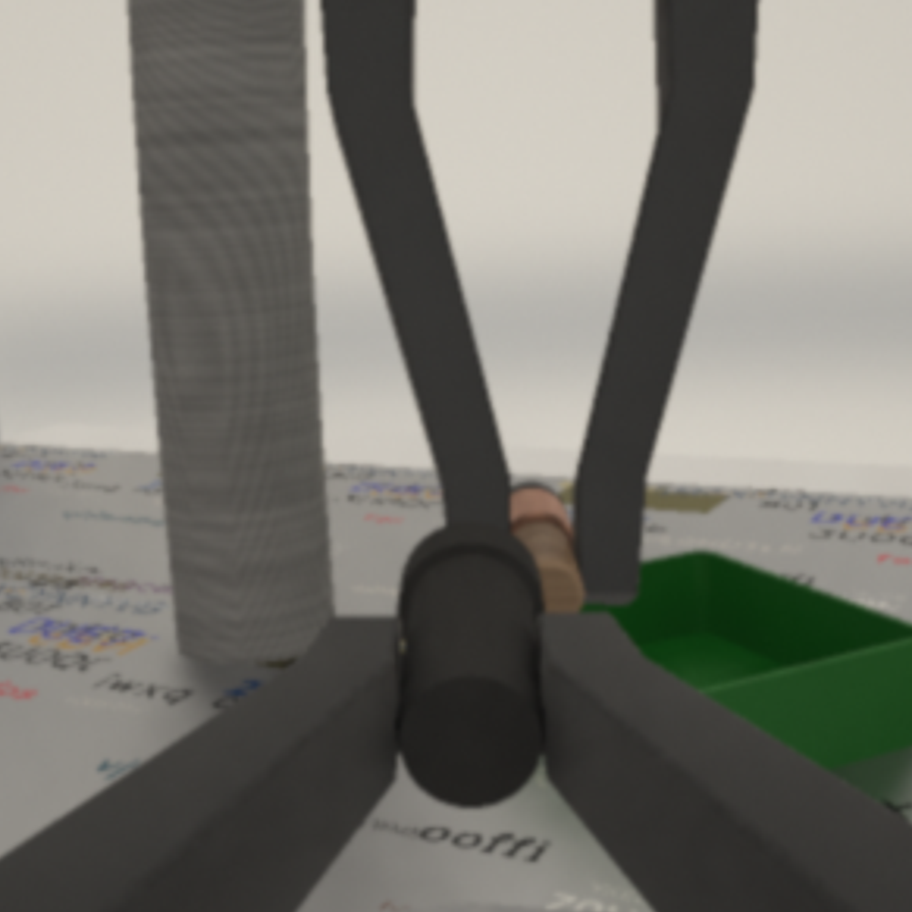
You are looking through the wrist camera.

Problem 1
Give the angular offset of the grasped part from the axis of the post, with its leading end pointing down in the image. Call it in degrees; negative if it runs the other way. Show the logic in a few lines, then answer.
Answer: Leading end at (470, 588)
50 mm back along its center line: (470, 737)
If it were straight, that would be at (473, 697)
The difference has a component of 40.3 px down in the image
At about 8.88 px/mm, that's 40.3 / 8.88 = 4.5 mm
Its back end leans asin(4.5 / 50) = 5° that way, so its leading end points up in the image
Final answer: -5

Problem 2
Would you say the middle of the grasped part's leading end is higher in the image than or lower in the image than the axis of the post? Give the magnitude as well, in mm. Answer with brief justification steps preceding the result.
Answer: Leading end at (470, 588), post at (548, 595)
Gap along the axis ≈ 6.6 mm
Pushed straight on, it lands at (470, 577)
Its miss has a component of 17.7 px up in the image
Scale that way ≈ 6.68 px/mm
Offset = 17.7 / 6.68 = 2.6 mm
Final answer: 2.6 mm higher

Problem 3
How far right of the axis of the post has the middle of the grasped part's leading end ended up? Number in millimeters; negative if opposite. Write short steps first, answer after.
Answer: Leading end at (470, 588), post at (548, 595)
Gap along the axis ≈ 6.6 mm
Pushed straight on, it lands at (470, 577)
Its miss has a component of 78.3 px left
Scale that way ≈ 6.85 px/mm
Offset = 78.3 / 6.85 = 11.4 mm
Final answer: -11.4
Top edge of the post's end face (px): (549, 566)
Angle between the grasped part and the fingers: 5°
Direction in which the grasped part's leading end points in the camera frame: [0.02, -0.24, 0.97]
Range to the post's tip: 21.8 cm
